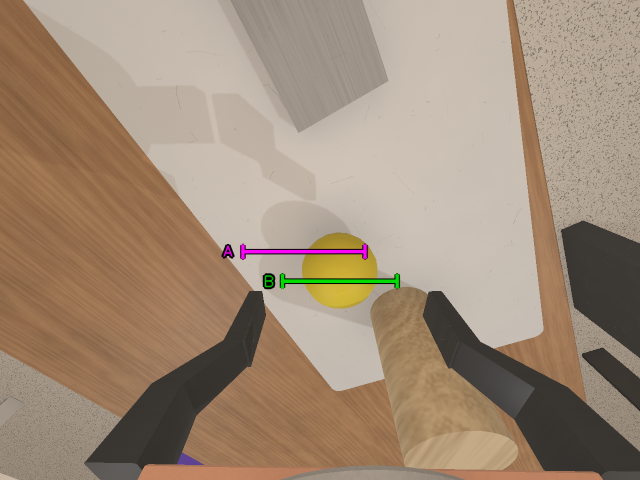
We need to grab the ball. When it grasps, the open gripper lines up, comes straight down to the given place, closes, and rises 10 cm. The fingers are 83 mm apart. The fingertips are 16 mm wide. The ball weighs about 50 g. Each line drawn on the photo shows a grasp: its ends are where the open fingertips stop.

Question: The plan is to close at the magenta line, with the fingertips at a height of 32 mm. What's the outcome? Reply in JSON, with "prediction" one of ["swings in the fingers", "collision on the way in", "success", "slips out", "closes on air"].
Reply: {"prediction": "collision on the way in"}

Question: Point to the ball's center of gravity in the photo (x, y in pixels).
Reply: (339, 269)
